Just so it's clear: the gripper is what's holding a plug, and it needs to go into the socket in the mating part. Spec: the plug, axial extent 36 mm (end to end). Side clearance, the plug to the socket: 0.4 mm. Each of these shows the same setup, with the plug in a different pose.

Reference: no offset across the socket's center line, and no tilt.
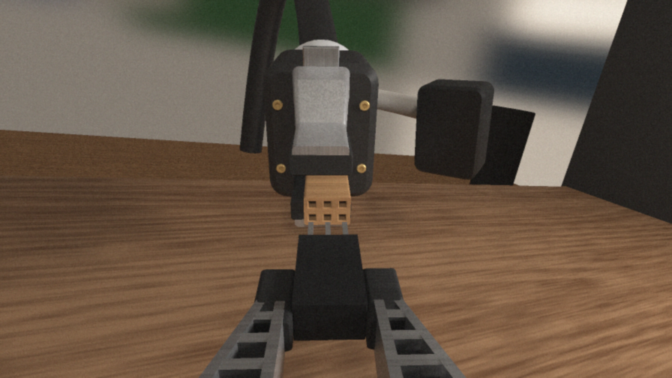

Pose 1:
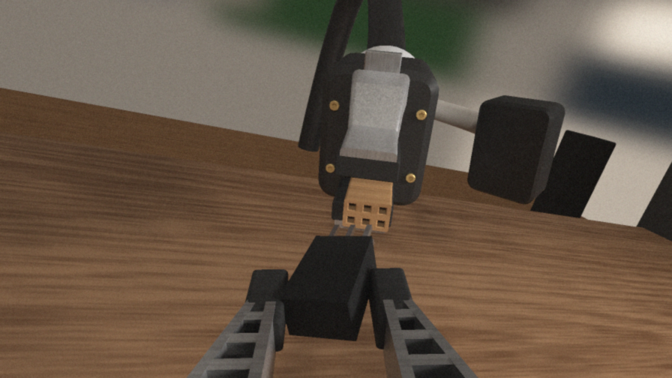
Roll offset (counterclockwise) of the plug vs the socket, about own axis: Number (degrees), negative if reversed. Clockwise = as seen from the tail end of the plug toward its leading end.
14
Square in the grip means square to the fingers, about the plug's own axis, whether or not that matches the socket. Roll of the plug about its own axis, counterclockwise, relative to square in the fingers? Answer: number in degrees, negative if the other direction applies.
11
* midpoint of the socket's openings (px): (366, 215)
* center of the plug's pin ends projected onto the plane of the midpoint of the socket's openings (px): (358, 214)
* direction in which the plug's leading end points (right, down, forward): [0.27, -0.40, 0.88]

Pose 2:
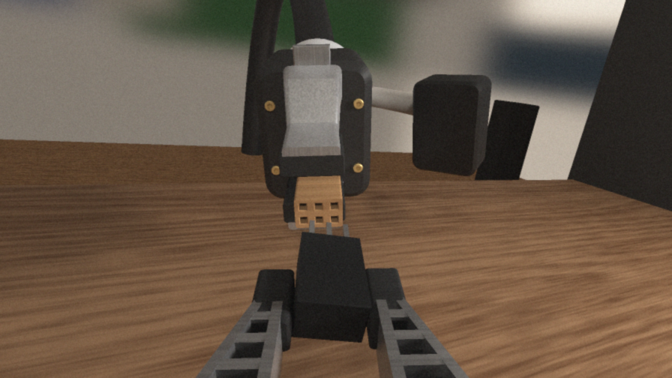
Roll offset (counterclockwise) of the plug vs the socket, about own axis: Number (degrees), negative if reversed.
-11
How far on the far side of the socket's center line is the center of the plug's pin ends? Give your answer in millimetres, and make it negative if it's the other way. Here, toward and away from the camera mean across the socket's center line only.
1
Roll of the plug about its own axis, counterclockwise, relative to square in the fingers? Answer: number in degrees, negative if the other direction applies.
-9
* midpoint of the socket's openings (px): (318, 213)
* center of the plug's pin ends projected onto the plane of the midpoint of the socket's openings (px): (326, 216)
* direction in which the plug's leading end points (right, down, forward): [-0.05, -0.44, 0.90]

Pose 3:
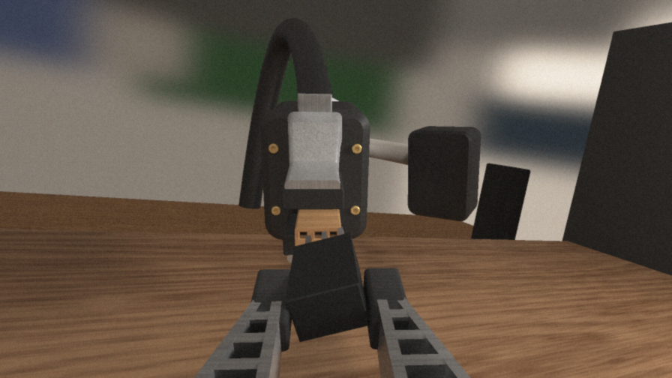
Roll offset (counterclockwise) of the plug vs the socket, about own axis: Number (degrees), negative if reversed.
15
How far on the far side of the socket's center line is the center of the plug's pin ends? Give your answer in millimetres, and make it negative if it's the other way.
-5
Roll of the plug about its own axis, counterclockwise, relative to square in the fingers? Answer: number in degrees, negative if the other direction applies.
15
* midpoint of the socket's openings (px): (318, 242)
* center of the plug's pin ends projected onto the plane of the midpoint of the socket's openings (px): (326, 228)
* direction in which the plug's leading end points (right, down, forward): [-0.04, -0.29, 0.96]

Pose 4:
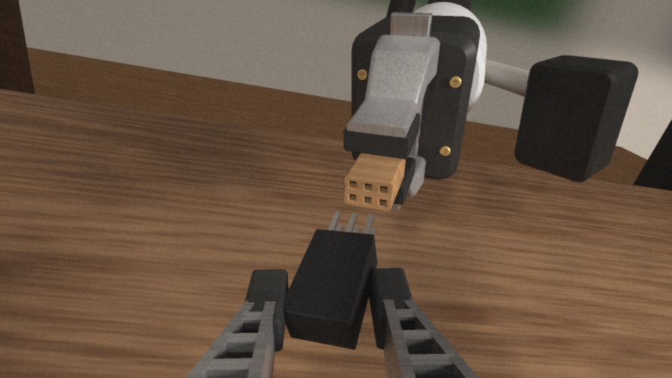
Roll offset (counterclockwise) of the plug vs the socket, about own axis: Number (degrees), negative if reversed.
5
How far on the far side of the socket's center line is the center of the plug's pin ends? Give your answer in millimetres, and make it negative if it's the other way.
2
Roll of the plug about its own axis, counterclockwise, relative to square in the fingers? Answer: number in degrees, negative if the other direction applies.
10
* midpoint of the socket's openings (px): (367, 194)
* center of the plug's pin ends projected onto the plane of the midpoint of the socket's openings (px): (367, 198)
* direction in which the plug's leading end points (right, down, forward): [0.27, -0.60, 0.75]
